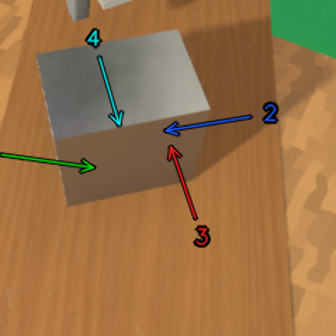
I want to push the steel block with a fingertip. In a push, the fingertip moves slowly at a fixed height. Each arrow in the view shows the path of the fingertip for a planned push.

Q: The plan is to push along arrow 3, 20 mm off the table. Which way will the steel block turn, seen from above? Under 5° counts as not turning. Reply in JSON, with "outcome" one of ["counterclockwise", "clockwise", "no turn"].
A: {"outcome": "counterclockwise"}
